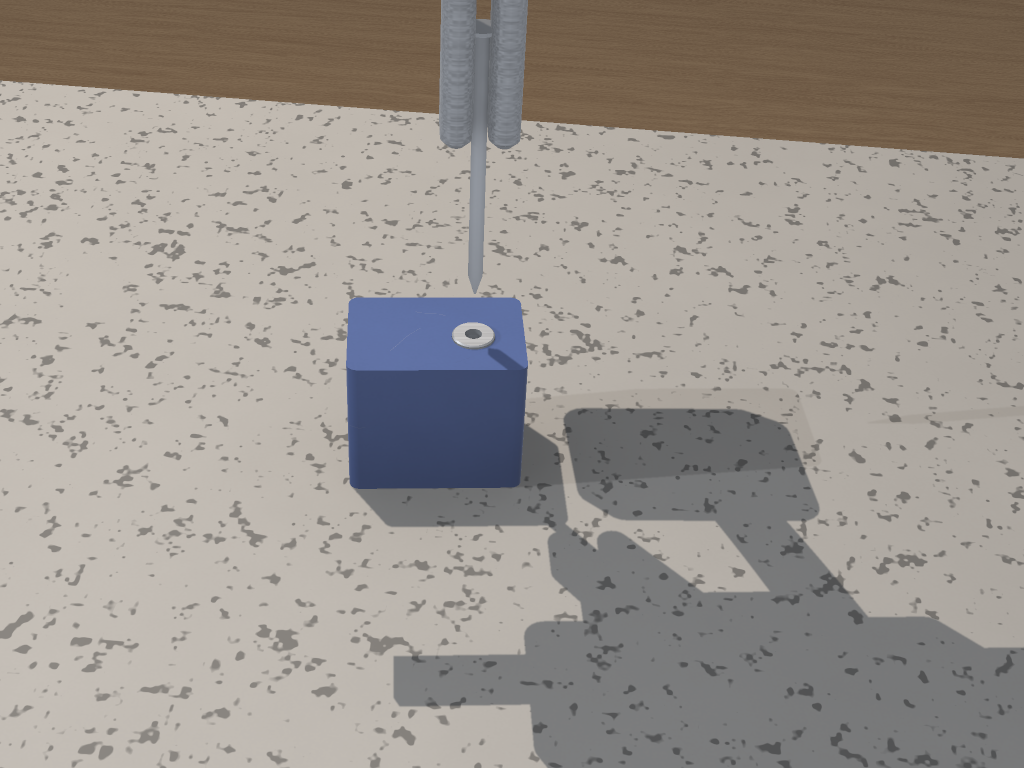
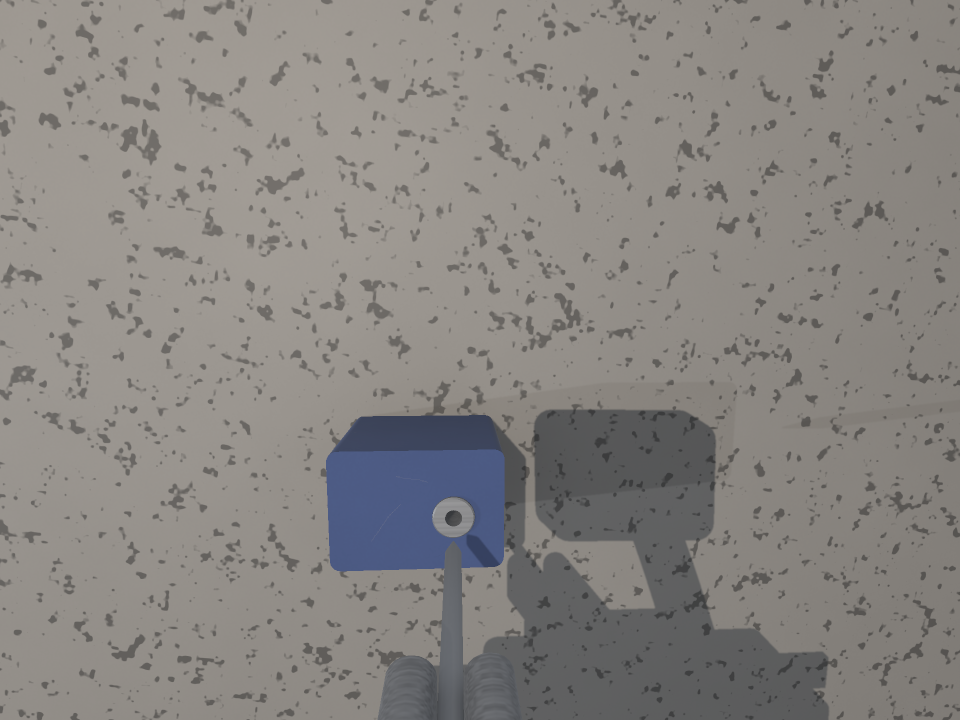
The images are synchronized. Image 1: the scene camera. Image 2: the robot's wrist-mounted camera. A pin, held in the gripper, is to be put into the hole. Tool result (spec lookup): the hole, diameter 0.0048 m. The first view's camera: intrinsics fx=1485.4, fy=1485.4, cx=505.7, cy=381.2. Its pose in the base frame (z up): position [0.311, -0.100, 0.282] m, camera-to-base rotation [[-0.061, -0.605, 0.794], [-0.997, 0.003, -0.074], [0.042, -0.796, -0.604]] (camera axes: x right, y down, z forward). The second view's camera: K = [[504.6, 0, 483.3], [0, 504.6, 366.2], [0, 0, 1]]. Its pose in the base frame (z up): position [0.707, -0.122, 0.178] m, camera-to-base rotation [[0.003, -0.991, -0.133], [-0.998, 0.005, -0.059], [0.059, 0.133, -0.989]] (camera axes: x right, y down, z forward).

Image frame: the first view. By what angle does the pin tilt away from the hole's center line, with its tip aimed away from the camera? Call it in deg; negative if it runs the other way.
0
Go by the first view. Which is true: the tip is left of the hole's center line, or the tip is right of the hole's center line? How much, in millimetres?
0.0 mm
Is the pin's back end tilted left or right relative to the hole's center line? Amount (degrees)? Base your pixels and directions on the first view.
0°
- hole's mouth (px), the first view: (473, 333)
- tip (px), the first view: (474, 293)
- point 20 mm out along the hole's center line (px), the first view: (475, 273)
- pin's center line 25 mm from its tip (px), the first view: (476, 213)
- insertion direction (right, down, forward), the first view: [-0.04, 0.80, 0.60]
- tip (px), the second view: (453, 542)
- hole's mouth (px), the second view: (453, 518)
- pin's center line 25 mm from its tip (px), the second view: (452, 600)
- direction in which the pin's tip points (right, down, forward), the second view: [-0.05, -0.13, 0.99]
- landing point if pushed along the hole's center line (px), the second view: (453, 519)
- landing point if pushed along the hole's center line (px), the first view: (473, 334)
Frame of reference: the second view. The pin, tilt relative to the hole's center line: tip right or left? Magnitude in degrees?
0°
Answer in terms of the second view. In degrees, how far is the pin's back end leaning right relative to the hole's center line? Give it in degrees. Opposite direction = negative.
0
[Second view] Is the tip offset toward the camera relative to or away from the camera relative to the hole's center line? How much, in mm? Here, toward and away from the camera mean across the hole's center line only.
0.2 mm away
